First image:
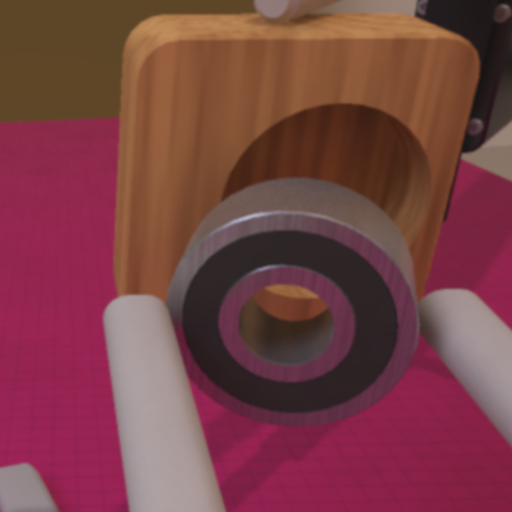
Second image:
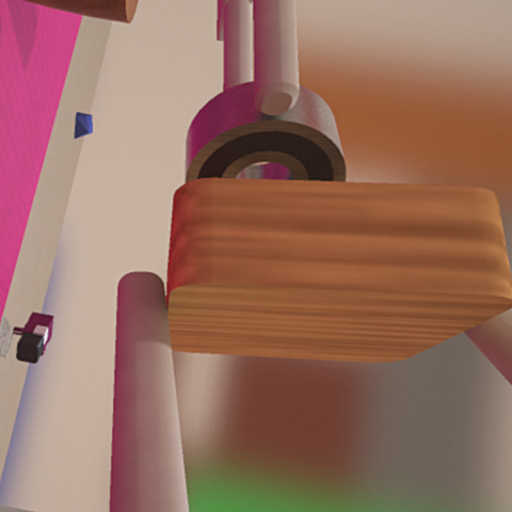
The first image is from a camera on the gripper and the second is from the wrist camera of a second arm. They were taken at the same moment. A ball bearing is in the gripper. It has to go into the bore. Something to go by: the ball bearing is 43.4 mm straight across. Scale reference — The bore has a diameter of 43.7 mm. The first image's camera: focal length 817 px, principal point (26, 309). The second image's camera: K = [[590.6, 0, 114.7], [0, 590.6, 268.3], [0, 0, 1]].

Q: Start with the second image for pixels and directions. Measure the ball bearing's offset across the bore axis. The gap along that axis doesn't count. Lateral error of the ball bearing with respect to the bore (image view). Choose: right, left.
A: Left

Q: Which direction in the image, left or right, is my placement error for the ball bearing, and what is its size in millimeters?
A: Left, 11 mm

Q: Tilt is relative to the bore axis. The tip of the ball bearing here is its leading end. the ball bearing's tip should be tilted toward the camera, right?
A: no

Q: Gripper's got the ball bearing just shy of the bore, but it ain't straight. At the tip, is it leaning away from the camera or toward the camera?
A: Toward

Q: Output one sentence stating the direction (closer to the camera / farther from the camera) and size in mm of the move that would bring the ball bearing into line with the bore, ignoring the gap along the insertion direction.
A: Move it 8 mm closer to the camera.

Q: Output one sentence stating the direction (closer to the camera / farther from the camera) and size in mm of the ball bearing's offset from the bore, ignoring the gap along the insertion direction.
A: The ball bearing is 8 mm farther from the camera.

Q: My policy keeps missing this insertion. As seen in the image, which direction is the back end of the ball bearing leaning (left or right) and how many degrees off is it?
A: Left, 4 degrees

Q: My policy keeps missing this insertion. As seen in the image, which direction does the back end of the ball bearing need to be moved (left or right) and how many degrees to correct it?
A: Right, 4 degrees
